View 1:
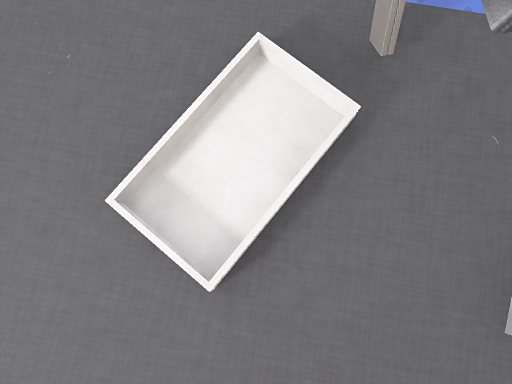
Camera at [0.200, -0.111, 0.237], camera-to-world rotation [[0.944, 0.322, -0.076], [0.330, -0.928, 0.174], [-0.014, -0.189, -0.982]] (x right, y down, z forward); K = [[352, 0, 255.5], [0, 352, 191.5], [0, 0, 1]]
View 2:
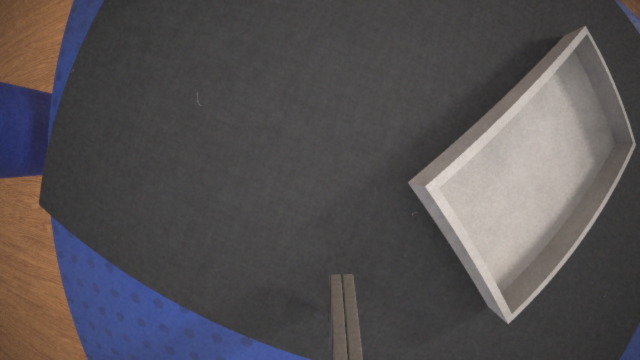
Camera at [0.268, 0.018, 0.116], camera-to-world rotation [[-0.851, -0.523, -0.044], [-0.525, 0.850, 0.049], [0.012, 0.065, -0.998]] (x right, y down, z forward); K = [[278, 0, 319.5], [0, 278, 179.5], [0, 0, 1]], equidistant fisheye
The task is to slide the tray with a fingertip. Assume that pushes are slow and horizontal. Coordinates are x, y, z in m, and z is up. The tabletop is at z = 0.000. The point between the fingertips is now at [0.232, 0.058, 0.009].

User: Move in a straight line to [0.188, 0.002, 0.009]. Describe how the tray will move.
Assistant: It slides along with almost no turn.

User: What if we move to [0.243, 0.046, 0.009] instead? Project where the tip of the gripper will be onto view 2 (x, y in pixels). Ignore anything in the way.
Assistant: [332, 252]
